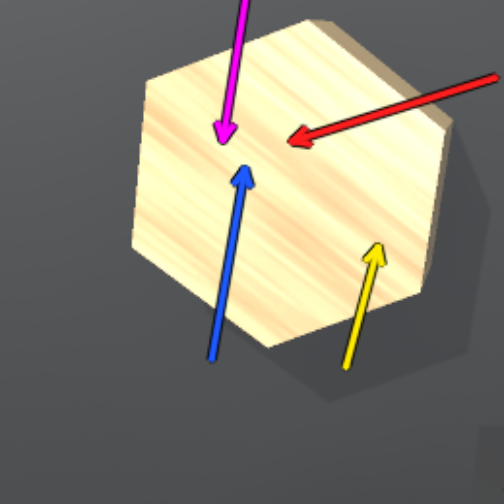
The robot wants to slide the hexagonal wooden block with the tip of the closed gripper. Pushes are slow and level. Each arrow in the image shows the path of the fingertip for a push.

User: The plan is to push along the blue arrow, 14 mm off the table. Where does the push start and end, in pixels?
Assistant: From (211, 359) to (244, 169)

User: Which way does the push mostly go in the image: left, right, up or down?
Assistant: up

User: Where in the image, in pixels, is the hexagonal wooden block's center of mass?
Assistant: (300, 180)

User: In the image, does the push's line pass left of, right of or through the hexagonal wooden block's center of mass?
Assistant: Left of it

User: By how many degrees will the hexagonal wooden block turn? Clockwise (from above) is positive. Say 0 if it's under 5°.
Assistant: 20
